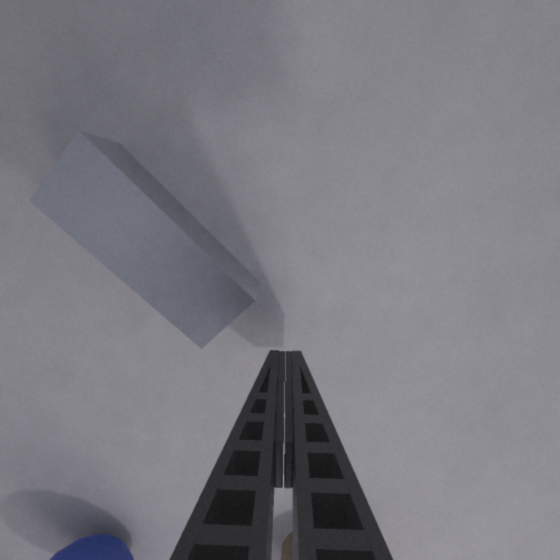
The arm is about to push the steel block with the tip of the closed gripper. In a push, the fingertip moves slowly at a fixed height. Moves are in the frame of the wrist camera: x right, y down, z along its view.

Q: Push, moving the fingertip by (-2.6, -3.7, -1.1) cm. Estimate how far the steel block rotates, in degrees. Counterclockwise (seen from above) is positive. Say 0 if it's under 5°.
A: 11

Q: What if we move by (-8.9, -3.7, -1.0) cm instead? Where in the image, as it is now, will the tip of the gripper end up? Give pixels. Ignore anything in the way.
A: (41, 274)

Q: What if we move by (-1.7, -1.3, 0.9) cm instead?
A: (246, 330)

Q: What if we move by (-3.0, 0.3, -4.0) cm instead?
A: (167, 433)

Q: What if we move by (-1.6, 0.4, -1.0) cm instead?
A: (242, 389)

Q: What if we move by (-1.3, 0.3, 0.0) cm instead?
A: (251, 376)
